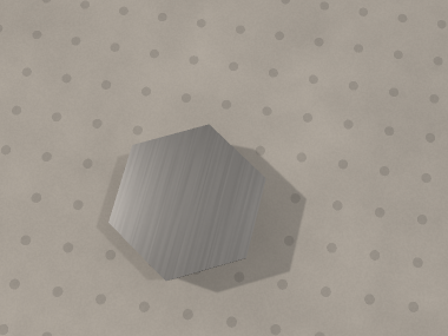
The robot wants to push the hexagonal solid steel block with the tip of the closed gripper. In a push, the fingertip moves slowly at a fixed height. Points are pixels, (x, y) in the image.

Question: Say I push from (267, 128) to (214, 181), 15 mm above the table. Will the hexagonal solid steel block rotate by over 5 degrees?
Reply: No
